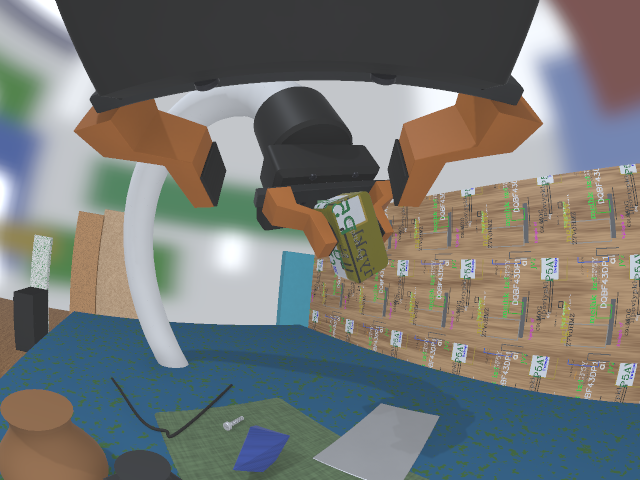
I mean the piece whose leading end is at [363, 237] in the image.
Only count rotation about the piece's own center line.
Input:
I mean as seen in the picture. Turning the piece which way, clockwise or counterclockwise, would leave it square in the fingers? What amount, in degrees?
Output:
clockwise, 15°
